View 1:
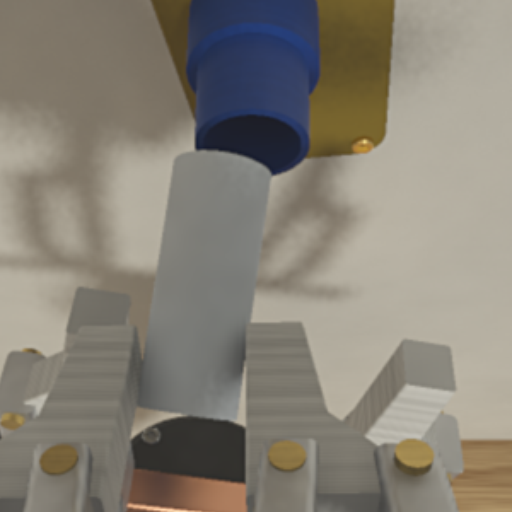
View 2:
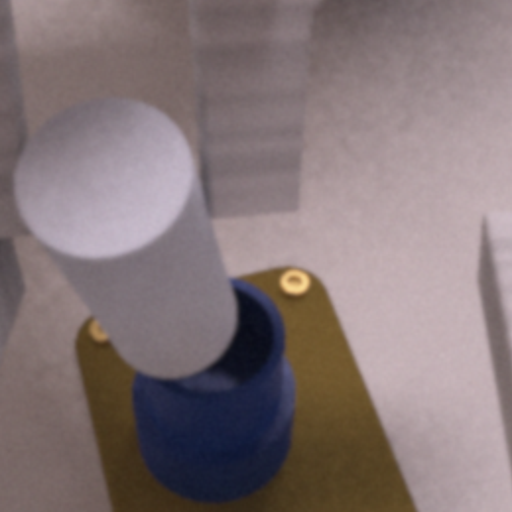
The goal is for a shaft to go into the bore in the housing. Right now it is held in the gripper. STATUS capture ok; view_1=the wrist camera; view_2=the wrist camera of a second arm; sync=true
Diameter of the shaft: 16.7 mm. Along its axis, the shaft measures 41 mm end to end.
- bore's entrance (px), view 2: (212, 335)
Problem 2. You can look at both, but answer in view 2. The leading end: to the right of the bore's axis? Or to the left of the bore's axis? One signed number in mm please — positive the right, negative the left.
-5
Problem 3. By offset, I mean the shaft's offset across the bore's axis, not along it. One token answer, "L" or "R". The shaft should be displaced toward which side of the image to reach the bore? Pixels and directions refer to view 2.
R
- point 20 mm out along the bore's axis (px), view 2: (208, 246)
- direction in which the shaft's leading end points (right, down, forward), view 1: [0.14, -0.99, 0.08]
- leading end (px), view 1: (222, 170)
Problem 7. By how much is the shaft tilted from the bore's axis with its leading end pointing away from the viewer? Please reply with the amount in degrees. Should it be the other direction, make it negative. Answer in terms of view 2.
14
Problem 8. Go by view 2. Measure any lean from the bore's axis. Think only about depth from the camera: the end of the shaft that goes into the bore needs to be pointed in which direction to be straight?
Toward the camera
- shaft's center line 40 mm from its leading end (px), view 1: (187, 405)
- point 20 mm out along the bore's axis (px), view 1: (250, 251)
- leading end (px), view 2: (173, 316)
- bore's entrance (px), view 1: (252, 146)
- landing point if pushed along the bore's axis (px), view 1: (223, 144)
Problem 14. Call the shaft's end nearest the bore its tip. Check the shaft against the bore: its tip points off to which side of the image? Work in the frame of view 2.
Right
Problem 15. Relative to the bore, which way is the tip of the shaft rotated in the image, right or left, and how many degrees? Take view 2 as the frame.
Right, 7 degrees
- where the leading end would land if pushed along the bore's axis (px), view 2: (174, 336)
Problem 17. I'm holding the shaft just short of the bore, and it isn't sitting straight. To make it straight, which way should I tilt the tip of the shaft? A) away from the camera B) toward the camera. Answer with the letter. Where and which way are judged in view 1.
A
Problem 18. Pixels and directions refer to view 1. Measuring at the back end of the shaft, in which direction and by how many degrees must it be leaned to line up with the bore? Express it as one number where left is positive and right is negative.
-7°
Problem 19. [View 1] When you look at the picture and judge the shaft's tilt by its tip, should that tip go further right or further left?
The tip should go further left.
